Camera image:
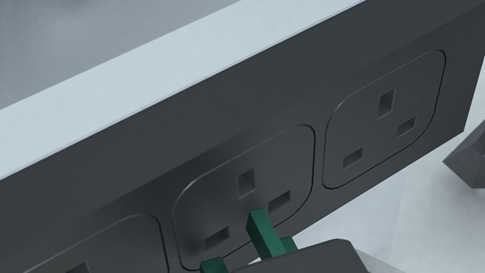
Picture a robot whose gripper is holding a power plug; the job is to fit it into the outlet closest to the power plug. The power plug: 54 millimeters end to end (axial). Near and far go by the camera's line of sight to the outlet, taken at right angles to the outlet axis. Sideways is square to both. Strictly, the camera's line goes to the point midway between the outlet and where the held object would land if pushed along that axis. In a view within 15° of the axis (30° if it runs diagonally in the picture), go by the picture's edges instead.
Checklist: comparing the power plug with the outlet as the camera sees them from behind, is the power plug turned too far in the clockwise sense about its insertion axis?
Yes
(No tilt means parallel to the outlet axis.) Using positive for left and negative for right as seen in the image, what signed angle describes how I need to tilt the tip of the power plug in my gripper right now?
12°
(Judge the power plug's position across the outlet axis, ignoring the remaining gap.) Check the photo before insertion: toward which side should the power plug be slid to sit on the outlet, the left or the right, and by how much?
The right, 5.5 mm
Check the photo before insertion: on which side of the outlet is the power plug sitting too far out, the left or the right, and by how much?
The left, 5.5 mm
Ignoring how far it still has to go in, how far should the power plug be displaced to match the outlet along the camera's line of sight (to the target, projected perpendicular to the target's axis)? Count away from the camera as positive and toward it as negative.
-4.1 mm
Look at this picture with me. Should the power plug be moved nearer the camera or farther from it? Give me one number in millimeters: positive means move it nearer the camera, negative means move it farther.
+4.1 mm
